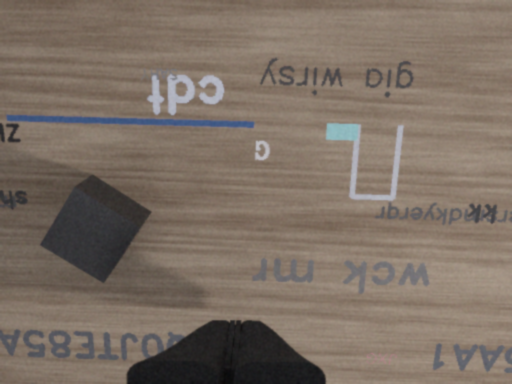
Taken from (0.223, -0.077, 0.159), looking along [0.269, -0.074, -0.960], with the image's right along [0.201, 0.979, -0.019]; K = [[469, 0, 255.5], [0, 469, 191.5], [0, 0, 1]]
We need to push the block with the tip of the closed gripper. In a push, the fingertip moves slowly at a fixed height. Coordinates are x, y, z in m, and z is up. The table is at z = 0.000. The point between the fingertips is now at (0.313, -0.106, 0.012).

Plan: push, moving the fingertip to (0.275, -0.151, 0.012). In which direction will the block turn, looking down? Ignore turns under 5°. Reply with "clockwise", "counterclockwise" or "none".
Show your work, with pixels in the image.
The push goes from (236, 329) to (82, 255).
In the image, it goes mostly left.
The center of mass is at (98, 227). Projected to the push's height, it's at (94, 231).
The push's line passes below the center of mass.
Pushing left, below the center of mass, turns it clockwise.
Answer: clockwise
